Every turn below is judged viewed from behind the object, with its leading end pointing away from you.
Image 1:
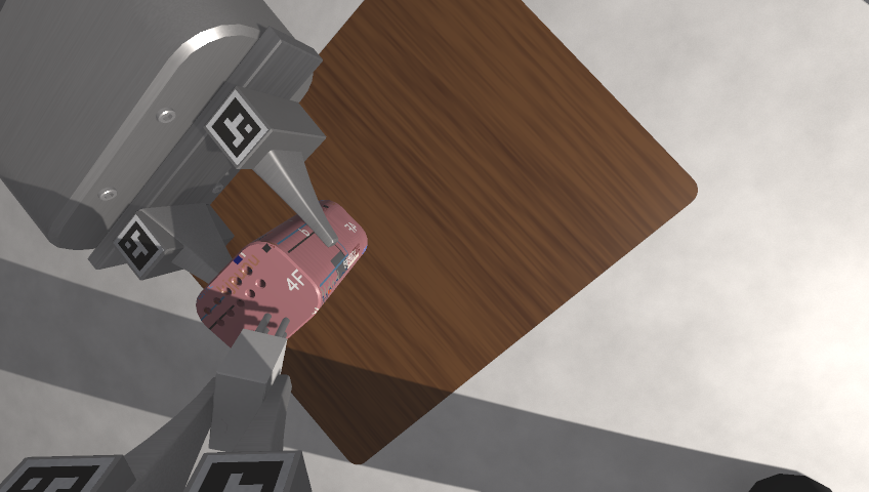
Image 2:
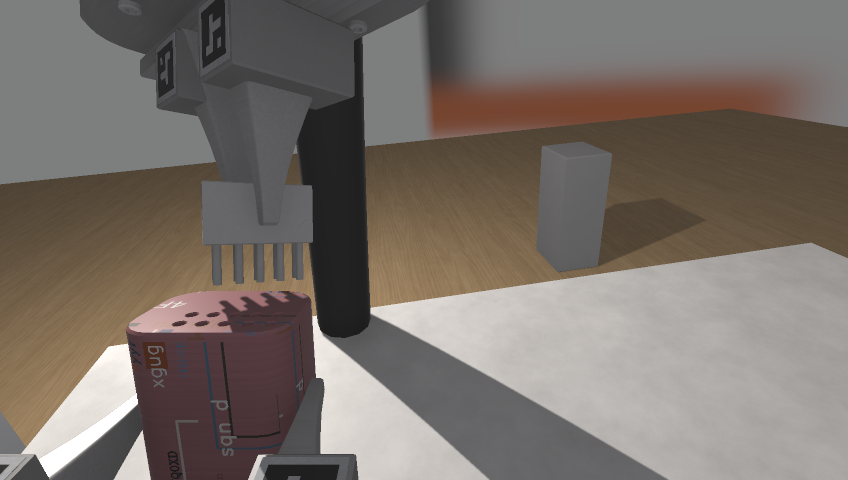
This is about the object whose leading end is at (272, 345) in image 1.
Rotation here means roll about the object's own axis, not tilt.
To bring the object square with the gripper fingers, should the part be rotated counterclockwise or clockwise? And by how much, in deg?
counterclockwise, 18.8 degrees

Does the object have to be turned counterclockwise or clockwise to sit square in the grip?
counterclockwise
